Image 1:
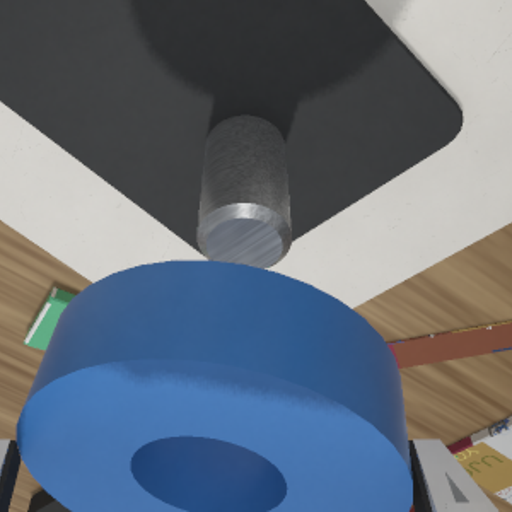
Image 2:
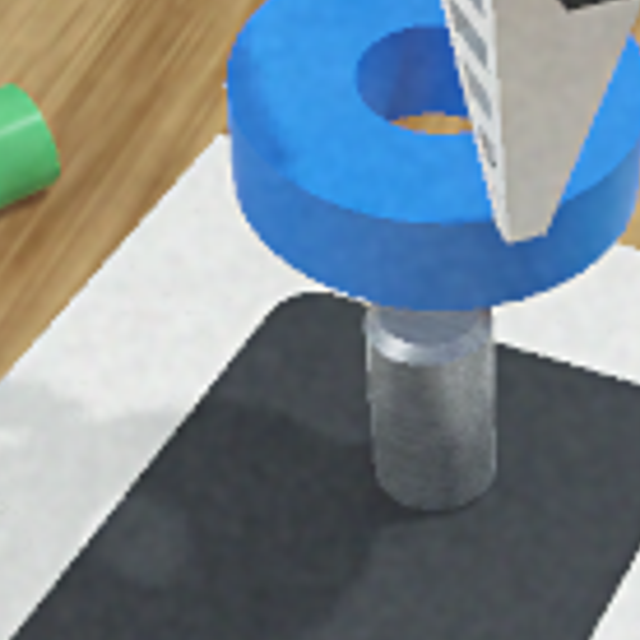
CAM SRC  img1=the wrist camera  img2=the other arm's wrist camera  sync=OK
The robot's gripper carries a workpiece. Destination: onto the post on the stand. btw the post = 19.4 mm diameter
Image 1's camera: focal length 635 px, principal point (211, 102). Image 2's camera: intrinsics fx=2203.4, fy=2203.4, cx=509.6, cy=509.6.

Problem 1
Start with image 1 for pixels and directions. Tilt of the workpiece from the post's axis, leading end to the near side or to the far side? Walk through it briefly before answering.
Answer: Leading end at (221, 378)
10 mm back along its center line: (213, 439)
If it were straight, that would be at (219, 438)
The difference has a component of 1.1 px to the far side
At about 3.68 px/mm, that's 1.1 / 3.68 = 0.3 mm
Its back end leans asin(0.3 / 10) = 2° that way, so its leading end points to the near side
So: near side
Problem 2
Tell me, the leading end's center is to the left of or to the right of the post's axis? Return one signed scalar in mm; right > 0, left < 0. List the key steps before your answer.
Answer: Leading end at (221, 378), post at (244, 246)
Gap along the axis ≈ 28.9 mm
Pushed straight on, it lands at (226, 249)
Its miss has a component of 17.2 px left
Scale that way ≈ 4.97 px/mm
Offset = 17.2 / 4.97 = 3.5 mm
So: -3.5
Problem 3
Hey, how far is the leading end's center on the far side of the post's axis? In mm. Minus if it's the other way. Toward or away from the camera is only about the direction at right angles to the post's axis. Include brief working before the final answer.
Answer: Image 1: leading end at (221, 378), post at (244, 246)
Image 2: leading end at (436, 167), post at (428, 311)
Let g be the gap along the axis, d the offset away from image 1's camera, and s the offset to the right in image 1
s ≈ -3.5 mm
In image 1 it looks 21.2 mm out along the axis: 0.71 g + 0.7 d + 0.01 s = 21.2
In image 2 it looks 2.1 mm across the axis (right is positive): 0.95 d - 0.32 s = 2.1
Solving: g = 28.9 mm, d = 1.0 mm
So: 1.0
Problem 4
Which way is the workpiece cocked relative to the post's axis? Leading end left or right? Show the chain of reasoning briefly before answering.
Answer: Leading end at (221, 378)
10 mm back along its center line: (213, 439)
If it were straight, that would be at (219, 438)
The difference has a component of 5.9 px left
At about 6.63 px/mm, that's 5.9 / 6.63 = 0.9 mm
Its back end leans asin(0.9 / 10) = 5° that way, so its leading end points right
So: right
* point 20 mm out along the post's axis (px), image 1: (243, 329)
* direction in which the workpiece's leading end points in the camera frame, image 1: [0.14, -0.56, 0.82]
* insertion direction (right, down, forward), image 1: [0.05, -0.54, 0.84]
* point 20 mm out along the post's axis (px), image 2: (423, 205)
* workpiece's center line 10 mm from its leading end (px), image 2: (438, 111)
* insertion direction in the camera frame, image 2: [0.01, 0.69, 0.72]
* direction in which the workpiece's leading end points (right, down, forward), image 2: [-0.05, 0.64, 0.77]
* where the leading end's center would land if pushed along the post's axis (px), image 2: (442, 323)
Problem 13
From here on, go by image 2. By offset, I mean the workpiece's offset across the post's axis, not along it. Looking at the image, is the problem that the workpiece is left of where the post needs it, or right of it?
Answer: It's right of it.
